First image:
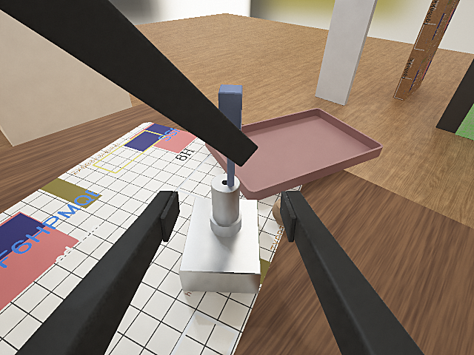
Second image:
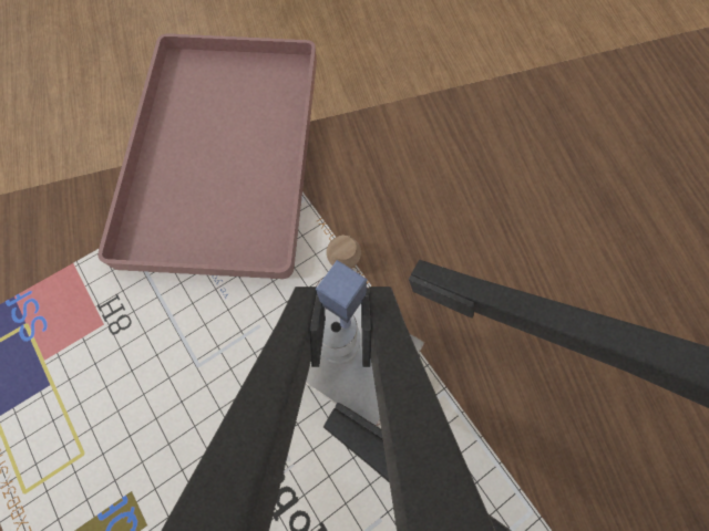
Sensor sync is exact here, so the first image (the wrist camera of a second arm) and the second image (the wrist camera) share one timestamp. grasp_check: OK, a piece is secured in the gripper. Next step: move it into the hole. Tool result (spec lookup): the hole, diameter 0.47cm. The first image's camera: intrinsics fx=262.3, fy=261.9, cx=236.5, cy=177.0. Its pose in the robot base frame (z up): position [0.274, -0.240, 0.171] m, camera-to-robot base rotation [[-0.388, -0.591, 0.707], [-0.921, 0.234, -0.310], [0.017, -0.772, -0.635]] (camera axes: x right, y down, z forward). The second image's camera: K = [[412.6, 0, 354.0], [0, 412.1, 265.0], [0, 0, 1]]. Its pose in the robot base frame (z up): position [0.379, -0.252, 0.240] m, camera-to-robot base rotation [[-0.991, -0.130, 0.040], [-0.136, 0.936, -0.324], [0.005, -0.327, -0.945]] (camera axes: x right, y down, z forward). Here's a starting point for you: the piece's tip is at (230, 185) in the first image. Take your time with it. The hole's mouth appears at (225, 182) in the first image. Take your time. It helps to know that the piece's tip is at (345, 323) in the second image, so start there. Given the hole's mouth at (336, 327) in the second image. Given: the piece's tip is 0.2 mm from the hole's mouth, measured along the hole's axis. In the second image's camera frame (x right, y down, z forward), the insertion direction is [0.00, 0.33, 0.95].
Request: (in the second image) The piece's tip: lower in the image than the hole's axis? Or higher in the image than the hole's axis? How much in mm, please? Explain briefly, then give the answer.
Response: Bottom at (345, 323), hole at (336, 327)
Gap along the axis ≈ 0.2 mm
Pushed straight in, it lands at (345, 323)
Its miss has a component of 3.4 px up in the image
Scale that way ≈ 2.32 px/mm
Offset = 3.4 / 2.32 = 1.5 mm
So: 1.5 mm higher

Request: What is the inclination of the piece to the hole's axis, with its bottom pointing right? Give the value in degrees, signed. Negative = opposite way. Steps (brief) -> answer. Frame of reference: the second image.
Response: Bottom at (345, 323)
50 mm back along its center line: (342, 292)
If it were straight, that would be at (343, 292)
The difference has a component of 0.7 px left
At about 3.2 px/mm, that's 0.7 / 3.2 = 0.2 mm
Its back end leans asin(0.2 / 50) = 0° that way
So: 0
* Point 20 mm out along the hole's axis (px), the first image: (225, 155)
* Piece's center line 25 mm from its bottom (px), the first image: (230, 151)
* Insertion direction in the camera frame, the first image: [-0.02, 0.77, 0.64]
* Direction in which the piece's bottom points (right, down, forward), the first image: [-0.01, 0.77, 0.63]
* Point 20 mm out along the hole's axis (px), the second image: (334, 317)
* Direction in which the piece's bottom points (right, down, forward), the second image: [0.00, 0.33, 0.95]
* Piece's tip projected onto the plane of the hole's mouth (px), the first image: (230, 185)
